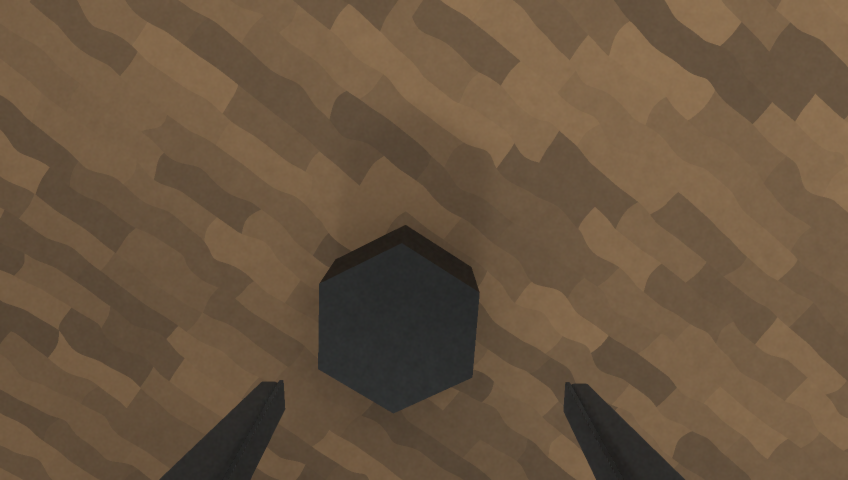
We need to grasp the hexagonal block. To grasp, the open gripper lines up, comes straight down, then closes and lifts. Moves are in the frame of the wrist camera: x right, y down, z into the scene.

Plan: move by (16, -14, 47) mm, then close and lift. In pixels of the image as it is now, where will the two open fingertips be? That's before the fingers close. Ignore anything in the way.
(376, 305) and (573, 306)

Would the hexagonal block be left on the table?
Yes
